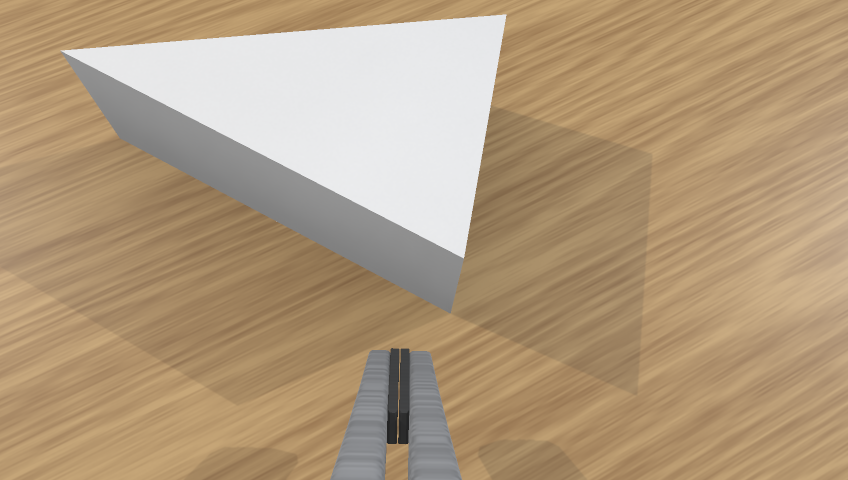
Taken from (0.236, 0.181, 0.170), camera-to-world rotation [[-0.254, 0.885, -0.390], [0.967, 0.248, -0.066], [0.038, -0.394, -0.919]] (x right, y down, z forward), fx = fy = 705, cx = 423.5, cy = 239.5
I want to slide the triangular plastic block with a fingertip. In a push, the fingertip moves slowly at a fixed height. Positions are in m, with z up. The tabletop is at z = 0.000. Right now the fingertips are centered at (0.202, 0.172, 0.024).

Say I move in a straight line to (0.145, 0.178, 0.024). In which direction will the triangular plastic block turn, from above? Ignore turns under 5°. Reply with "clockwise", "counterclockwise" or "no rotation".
counterclockwise

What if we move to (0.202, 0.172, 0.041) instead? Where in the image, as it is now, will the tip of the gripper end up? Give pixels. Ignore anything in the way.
(400, 341)
